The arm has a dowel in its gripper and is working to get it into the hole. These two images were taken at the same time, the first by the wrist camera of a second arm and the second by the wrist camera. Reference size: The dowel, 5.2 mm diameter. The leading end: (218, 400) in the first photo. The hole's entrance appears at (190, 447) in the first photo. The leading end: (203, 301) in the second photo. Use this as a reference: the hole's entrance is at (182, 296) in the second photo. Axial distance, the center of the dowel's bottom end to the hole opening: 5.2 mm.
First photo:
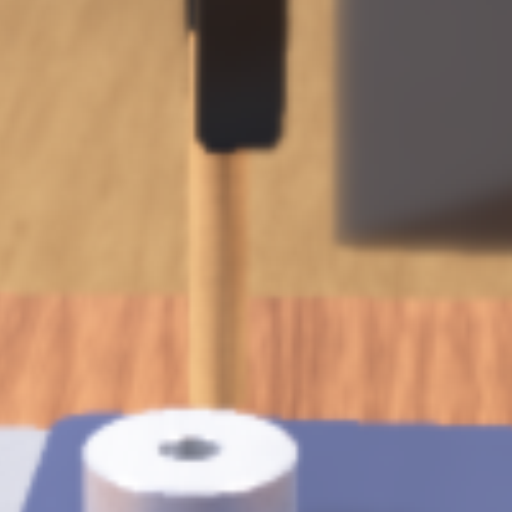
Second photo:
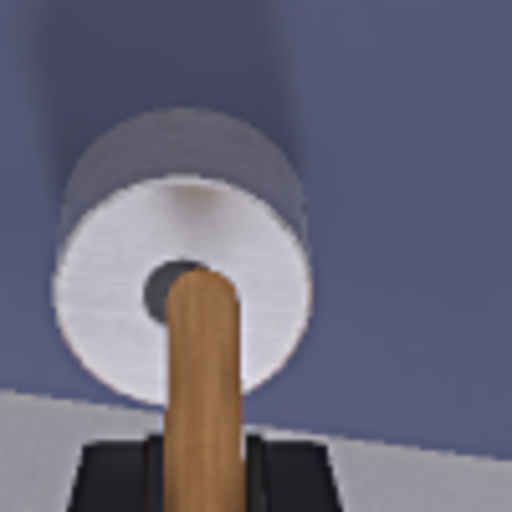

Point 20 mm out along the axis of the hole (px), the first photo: (191, 238)
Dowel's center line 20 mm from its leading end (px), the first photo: (218, 187)
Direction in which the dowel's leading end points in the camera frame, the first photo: [0.07, 0.91, 0.42]
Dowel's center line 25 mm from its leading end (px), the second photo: (204, 496)
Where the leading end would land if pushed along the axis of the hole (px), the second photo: (203, 267)
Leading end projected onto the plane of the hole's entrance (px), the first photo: (218, 453)
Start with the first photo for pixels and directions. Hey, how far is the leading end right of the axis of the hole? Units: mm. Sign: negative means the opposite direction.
2.5
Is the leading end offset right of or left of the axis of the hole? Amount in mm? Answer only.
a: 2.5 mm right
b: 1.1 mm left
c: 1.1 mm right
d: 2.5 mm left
a
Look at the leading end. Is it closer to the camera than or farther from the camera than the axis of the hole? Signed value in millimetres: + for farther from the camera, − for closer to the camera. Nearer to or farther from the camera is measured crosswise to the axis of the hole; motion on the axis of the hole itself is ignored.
-1.4
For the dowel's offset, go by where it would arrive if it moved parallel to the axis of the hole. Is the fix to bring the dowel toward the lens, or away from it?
Away from the lens, 1.4 mm.
